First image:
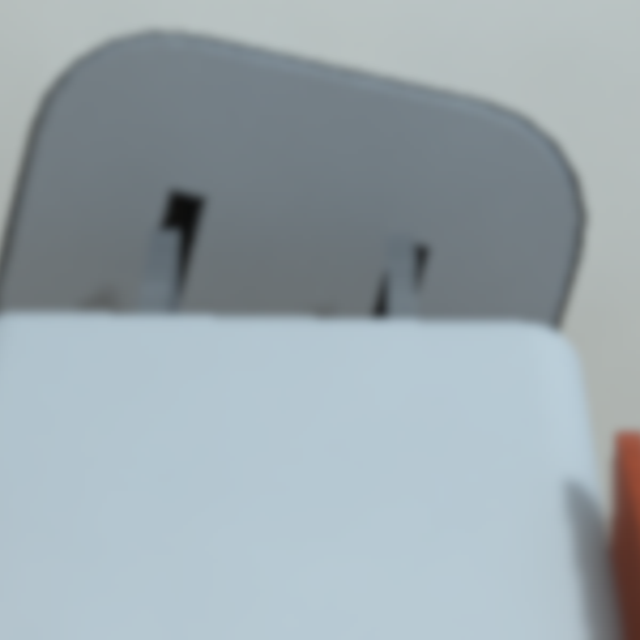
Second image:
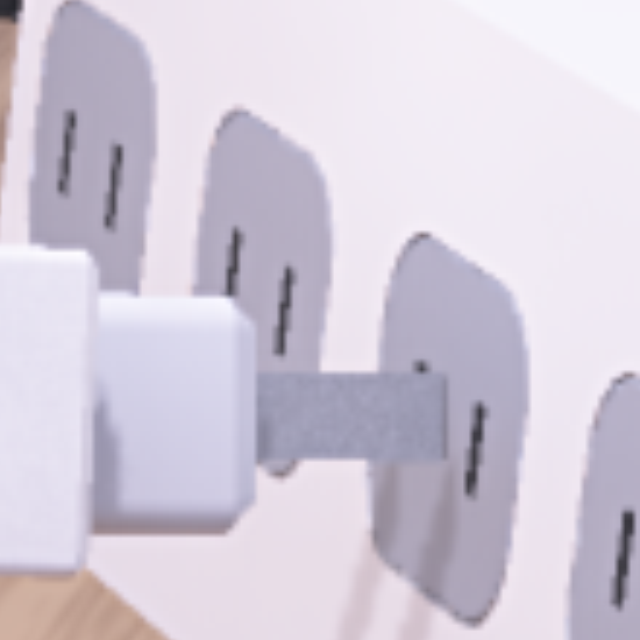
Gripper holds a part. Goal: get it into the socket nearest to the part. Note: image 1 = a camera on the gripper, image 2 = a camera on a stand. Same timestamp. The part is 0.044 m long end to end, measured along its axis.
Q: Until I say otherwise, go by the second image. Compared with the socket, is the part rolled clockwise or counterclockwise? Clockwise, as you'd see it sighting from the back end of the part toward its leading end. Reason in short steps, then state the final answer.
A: Across its leading end, its midline runs from (416, 460) to (417, 373)
Matched to the socket, that would run from (413, 459) to (420, 375)
So it's rolled about 14° counterclockwise
Answer: Counterclockwise
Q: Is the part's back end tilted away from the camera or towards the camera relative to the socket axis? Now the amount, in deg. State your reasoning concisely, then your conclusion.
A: Leading end at (416, 417)
20 mm back along its center line: (151, 415)
If it were straight, that would be at (155, 405)
The difference has a component of 3.6 px away from the camera
At about 4.51 px/mm, that's 3.6 / 4.51 = 0.8 mm
Its back end leans asin(0.8 / 20) = 2° that way, so its leading end points towards the camera
Answer: Away, 2°
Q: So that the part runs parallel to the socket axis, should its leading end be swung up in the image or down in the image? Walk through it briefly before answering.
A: Leading end at (416, 417)
20 mm back along its center line: (151, 415)
If it were straight, that would be at (155, 405)
The difference has a component of 10.0 px down in the image
At about 13.96 px/mm, that's 10.0 / 13.96 = 0.7 mm
Its back end leans asin(0.7 / 20) = 2° that way, so its leading end points up in the image
Answer: Down
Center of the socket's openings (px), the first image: (285, 273)
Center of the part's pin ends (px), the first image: (282, 280)
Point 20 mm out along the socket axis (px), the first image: (290, 475)
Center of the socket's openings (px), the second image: (445, 428)
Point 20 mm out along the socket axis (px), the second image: (184, 417)
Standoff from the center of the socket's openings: 2.2 mm
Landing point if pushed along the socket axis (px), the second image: (445, 418)
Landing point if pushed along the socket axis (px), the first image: (282, 261)
